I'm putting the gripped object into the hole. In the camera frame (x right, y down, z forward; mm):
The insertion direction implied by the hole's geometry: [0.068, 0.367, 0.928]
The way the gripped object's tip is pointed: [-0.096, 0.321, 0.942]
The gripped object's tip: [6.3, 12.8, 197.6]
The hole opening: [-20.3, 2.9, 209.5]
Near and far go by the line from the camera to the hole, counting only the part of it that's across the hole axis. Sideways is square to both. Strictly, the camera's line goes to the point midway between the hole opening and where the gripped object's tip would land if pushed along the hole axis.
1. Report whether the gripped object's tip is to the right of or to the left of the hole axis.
Right
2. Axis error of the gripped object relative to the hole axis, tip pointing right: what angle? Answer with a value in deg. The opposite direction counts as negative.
-8
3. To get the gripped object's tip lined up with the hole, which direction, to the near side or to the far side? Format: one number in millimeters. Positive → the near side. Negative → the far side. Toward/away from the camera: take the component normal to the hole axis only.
-21
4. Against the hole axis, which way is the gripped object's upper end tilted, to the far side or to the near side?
Near side
